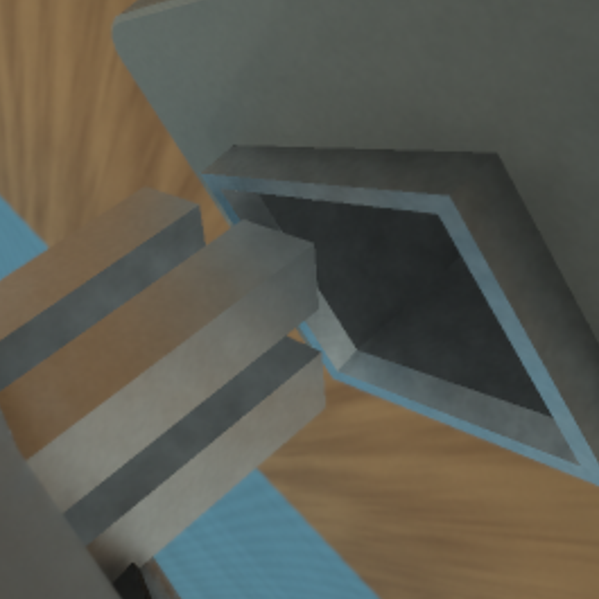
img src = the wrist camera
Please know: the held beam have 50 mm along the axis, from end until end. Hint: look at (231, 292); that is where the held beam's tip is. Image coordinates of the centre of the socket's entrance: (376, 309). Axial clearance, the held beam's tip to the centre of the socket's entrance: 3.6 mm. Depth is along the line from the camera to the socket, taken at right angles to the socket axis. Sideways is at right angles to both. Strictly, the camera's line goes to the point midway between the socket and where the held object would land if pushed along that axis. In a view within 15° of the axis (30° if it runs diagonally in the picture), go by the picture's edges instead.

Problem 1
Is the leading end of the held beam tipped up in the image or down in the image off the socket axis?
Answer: down
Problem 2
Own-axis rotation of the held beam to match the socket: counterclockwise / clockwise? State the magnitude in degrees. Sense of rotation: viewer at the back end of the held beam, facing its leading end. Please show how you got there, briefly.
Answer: Across its leading end, its midline runs from (158, 260) to (320, 330)
Matched to the socket, that would run from (166, 284) to (313, 302)
So it's rolled about 19° clockwise
So: counterclockwise, 19°
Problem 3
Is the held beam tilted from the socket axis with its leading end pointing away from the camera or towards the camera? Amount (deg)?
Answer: away, 15°
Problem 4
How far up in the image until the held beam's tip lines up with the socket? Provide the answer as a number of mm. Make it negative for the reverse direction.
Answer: -9.5
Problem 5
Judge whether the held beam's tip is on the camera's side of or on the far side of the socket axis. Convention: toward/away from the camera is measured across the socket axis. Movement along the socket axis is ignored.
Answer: far side
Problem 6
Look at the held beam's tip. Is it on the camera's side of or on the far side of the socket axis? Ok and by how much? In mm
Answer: far side, 11.6 mm
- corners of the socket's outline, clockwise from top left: (242, 206), (425, 232), (543, 437), (342, 362)
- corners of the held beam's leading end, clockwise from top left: (144, 185), (314, 243), (325, 407), (171, 328)
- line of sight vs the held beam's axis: 56°
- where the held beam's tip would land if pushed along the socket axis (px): (257, 270)
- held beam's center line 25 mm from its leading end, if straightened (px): (49, 451)
